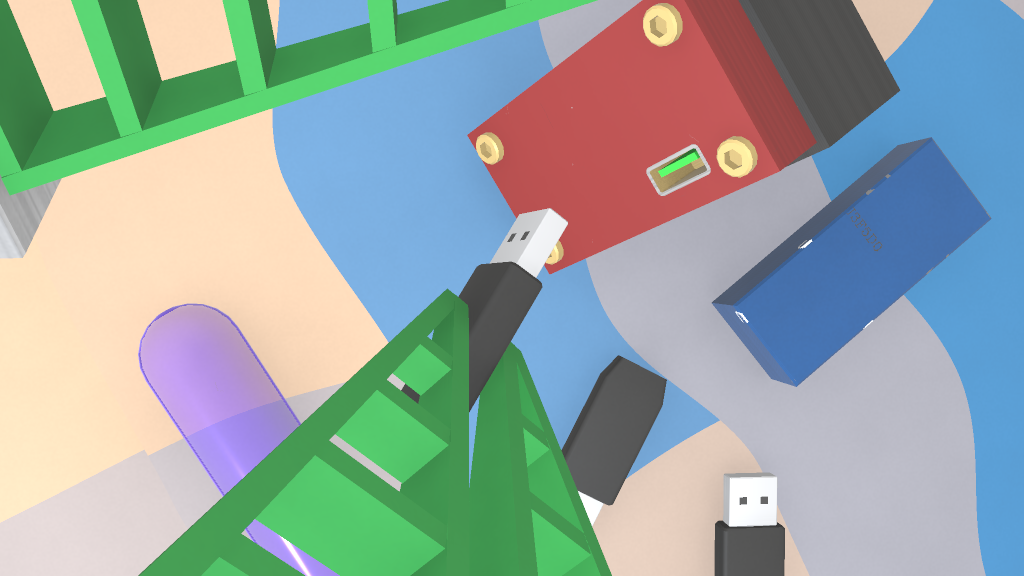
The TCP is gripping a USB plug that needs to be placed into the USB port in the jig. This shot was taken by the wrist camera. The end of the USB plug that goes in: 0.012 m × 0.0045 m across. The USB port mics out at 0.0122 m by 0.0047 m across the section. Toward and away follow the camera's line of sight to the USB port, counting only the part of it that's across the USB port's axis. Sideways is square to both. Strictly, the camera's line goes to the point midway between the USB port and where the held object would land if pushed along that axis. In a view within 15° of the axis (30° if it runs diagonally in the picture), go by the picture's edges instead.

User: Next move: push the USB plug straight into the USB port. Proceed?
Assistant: Not yet. Swing the USB plug's rear end 25° toward the top of the picture and 20° to the near side, pivoting on its tip. Roll it 4° counterclockwise, as seen from its rear end. Move the USB plug 6.2 mm toward the bottom of the picture and 10.2 mm to the near side. Then slide it straight in.

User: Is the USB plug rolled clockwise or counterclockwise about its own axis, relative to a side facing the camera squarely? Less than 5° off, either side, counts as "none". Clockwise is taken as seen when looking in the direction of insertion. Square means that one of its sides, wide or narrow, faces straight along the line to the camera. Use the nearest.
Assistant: Clockwise
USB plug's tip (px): (543, 217)
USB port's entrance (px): (677, 170)
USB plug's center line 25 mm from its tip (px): (472, 337)
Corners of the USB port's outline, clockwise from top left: (648, 171), (694, 147), (707, 170), (661, 193)
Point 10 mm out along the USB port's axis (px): (646, 191)
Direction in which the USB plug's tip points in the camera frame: [0.50, -0.83, 0.25]
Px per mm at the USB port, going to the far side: 4.2
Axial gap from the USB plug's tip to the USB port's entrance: 24.8 mm
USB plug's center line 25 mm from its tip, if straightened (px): (443, 280)
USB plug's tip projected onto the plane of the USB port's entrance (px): (625, 165)
